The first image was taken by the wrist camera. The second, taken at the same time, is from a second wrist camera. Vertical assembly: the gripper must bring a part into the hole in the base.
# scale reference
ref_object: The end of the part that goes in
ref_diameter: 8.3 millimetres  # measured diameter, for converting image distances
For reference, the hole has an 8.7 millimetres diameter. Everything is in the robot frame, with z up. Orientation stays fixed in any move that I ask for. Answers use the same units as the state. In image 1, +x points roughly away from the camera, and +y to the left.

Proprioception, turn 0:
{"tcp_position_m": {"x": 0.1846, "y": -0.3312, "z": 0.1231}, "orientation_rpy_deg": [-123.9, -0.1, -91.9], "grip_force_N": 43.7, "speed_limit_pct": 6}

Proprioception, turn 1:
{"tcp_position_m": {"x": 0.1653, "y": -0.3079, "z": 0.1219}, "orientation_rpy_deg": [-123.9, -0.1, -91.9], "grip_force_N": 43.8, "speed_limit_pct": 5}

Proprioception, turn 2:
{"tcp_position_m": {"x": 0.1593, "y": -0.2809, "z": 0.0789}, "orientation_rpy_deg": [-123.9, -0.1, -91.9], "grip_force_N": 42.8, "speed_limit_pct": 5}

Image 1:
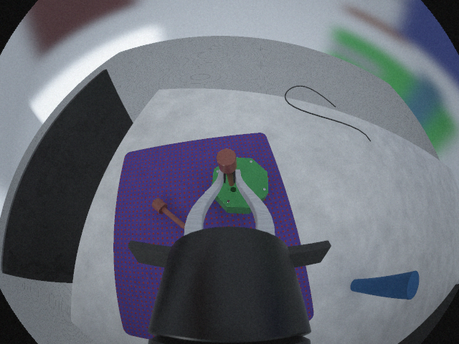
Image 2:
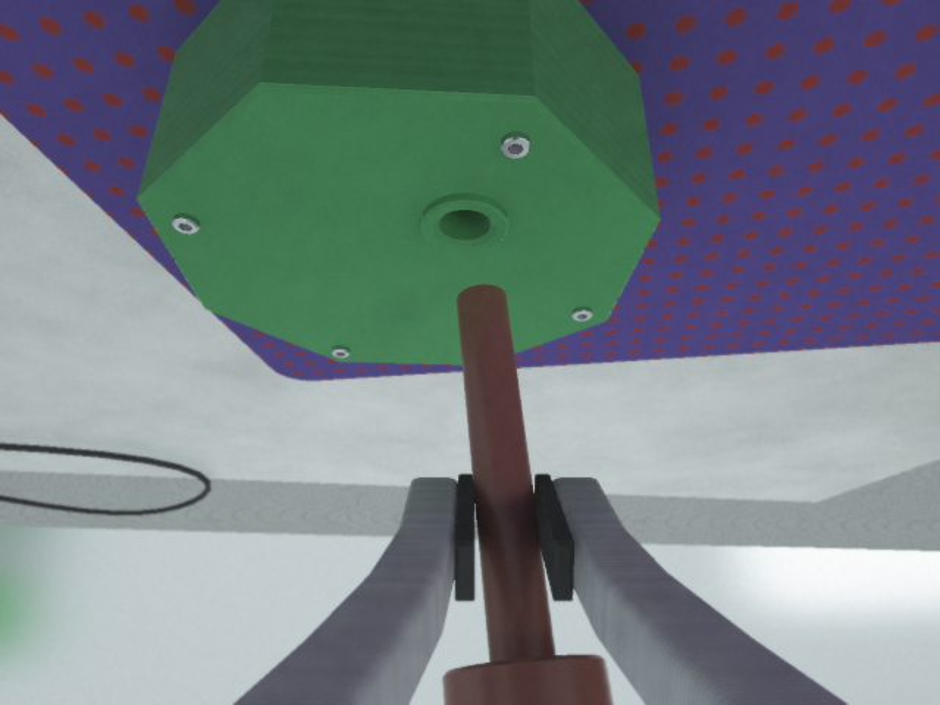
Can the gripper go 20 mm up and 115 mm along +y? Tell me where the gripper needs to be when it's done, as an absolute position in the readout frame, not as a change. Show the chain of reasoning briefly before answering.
Now at {"x": 0.1593, "y": -0.2809, "z": 0.0789}
Move by {"x": 0.0000, "y": 0.1150, "z": 0.0200}
x: 0.1593 + 0.0000 = 0.1593
y: -0.2809 + 0.1150 = -0.1659
z: 0.0789 + 0.0200 = 0.0989
Answer: {"x": 0.1593, "y": -0.1659, "z": 0.0989}
